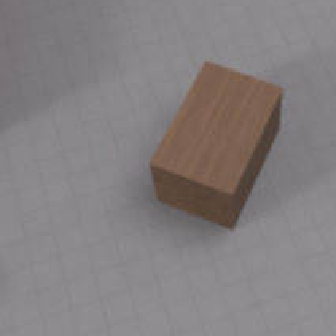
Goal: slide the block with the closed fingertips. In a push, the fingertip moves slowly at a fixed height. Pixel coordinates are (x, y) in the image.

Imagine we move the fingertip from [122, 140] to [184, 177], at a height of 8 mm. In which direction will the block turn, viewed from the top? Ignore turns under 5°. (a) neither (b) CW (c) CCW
c
